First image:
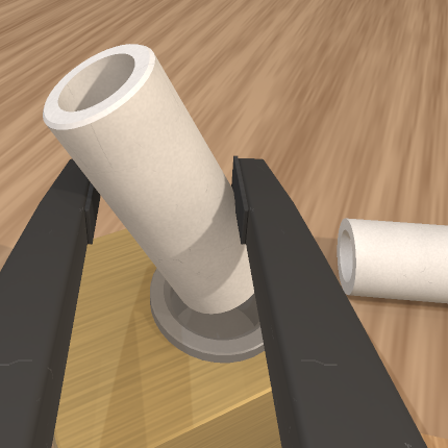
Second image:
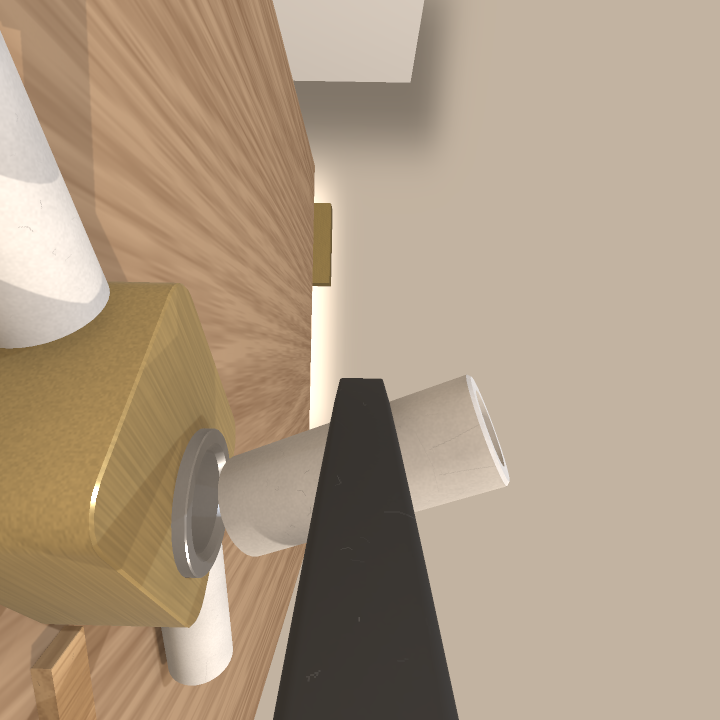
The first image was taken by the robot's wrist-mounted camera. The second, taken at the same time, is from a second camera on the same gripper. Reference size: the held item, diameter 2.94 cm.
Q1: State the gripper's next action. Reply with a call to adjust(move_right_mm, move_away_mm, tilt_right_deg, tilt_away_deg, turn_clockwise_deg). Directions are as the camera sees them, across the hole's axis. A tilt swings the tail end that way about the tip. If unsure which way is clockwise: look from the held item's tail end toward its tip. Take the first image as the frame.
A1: adjust(-0.2, 1.0, 25, 8, 0)
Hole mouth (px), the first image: (217, 289)
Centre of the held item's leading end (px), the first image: (220, 266)
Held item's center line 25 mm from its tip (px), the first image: (184, 212)
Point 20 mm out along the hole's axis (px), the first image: (221, 242)
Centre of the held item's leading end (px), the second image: (249, 504)
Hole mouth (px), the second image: (211, 500)
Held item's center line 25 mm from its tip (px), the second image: (324, 480)
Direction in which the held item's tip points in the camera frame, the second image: [-0.90, 0.34, 0.27]
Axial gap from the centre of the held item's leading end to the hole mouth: 12 mm
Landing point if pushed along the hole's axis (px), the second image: (210, 503)
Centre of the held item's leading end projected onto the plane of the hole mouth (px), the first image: (218, 292)
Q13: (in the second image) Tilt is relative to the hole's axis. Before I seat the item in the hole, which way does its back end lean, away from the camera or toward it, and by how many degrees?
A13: Toward the camera, by 21.3 degrees.
